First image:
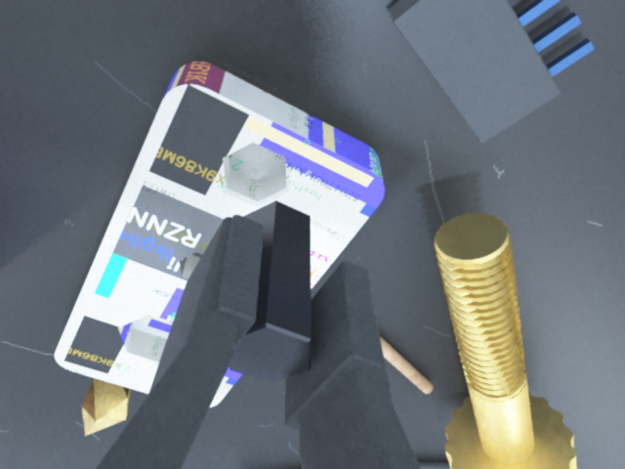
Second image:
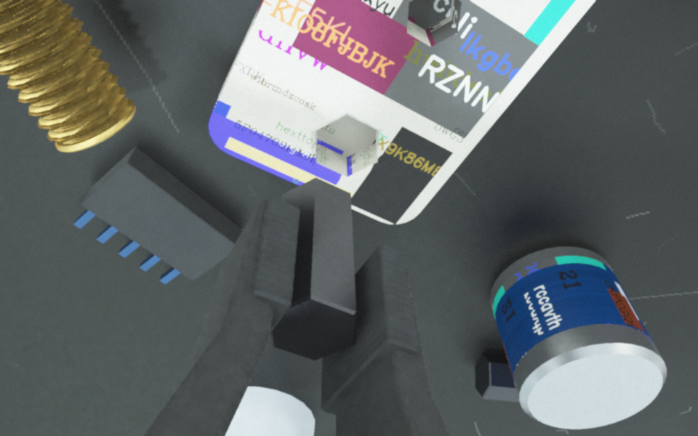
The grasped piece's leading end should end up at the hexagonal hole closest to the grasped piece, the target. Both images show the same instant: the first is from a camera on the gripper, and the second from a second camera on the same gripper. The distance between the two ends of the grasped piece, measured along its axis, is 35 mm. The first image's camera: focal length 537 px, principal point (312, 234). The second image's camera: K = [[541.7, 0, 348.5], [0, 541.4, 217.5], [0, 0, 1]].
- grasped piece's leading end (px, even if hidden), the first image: (277, 229)
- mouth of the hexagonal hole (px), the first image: (255, 175)
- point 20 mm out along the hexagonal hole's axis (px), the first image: (248, 222)
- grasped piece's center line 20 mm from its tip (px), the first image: (273, 293)
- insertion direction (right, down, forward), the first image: [-0.01, -0.64, 0.77]
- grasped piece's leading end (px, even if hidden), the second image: (317, 208)
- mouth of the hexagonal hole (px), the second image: (347, 149)
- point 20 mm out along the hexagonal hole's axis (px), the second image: (348, 194)
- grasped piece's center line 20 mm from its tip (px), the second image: (315, 269)
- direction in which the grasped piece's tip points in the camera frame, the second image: [-0.02, -0.62, 0.79]
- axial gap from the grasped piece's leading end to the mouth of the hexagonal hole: 23.7 mm
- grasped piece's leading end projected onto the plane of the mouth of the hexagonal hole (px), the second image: (320, 152)
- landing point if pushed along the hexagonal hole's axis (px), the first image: (281, 172)
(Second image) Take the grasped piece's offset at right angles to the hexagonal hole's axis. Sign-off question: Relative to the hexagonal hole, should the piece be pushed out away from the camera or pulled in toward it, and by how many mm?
In toward the camera, 1.1 mm
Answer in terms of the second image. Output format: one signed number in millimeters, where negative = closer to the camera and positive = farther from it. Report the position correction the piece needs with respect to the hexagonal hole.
-1.1
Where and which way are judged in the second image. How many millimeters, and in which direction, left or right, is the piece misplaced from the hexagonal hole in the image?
7.0 mm, left
